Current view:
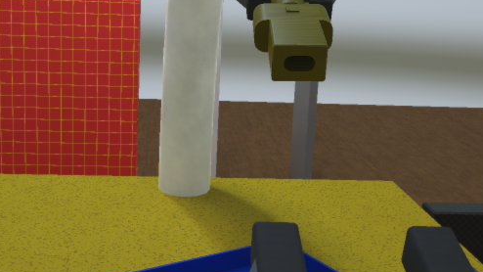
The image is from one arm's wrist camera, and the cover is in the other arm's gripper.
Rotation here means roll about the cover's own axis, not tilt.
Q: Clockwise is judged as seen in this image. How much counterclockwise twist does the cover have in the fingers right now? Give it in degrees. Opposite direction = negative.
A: 2
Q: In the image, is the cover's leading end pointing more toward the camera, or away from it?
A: Toward
